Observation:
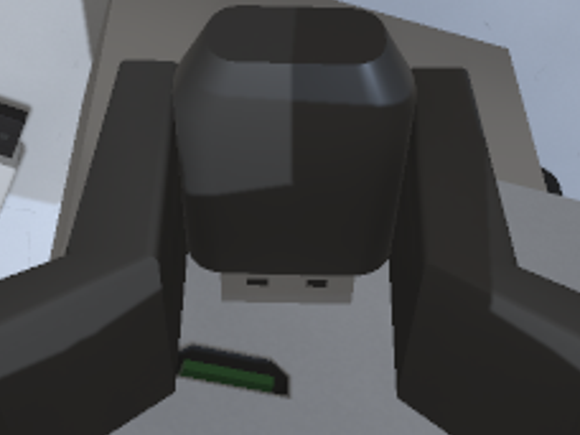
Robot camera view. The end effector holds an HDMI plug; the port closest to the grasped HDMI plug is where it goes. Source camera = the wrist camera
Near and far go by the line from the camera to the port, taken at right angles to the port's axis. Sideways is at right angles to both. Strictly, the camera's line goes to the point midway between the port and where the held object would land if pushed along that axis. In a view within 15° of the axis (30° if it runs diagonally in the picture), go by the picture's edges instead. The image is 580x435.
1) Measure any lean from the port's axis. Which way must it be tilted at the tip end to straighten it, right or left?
left
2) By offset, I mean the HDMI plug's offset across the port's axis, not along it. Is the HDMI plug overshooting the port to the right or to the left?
right
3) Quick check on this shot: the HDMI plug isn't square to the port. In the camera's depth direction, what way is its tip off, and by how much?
Away from the camera, 14°
